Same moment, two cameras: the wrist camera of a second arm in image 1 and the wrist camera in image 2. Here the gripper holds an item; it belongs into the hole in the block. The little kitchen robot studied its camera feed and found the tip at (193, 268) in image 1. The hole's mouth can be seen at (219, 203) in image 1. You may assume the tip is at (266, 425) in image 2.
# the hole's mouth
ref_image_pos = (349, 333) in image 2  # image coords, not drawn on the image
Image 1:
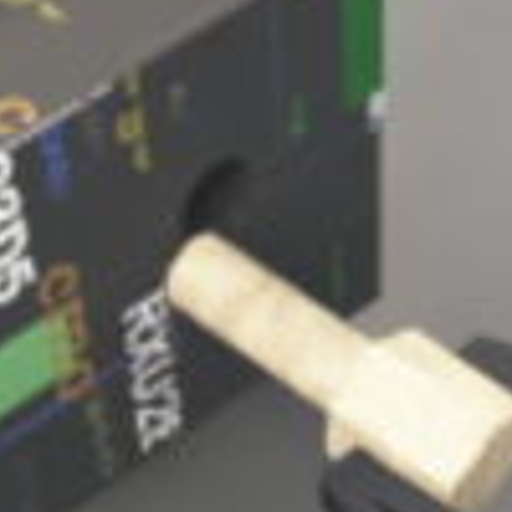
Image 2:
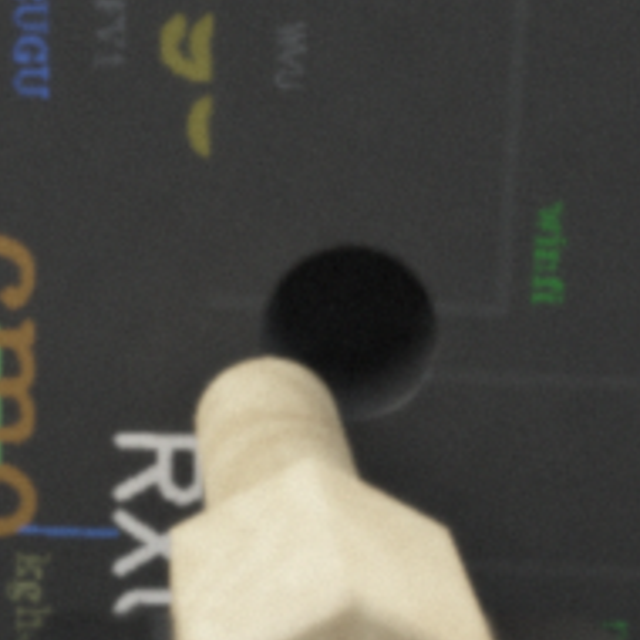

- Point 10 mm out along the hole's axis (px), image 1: (276, 248)
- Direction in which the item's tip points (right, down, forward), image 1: [-0.77, -0.57, 0.28]

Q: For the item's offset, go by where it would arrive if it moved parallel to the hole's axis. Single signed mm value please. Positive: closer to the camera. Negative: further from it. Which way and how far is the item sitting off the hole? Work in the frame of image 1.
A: -2.5

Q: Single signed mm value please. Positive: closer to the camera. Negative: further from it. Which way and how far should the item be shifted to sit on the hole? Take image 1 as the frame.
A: 2.5

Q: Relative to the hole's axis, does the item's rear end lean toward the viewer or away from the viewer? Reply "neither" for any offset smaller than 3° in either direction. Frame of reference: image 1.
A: Away

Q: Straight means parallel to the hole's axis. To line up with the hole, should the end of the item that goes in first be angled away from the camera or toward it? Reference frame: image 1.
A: away
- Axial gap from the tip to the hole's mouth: 0.9 mm
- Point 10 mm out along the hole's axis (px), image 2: (349, 370)
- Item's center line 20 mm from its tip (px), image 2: (294, 549)
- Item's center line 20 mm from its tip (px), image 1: (323, 359)

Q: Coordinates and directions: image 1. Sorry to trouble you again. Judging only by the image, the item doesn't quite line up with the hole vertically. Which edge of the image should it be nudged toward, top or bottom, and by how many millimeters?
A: Top, 7.7 mm
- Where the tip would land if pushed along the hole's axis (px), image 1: (188, 264)
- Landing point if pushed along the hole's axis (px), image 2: (267, 421)

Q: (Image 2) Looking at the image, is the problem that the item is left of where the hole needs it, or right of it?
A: It's left of it.

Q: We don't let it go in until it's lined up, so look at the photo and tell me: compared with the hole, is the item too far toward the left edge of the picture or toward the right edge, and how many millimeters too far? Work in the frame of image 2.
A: Toward the left edge, 5.3 mm

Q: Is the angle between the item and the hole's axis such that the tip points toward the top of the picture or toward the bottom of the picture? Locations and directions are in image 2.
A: Up
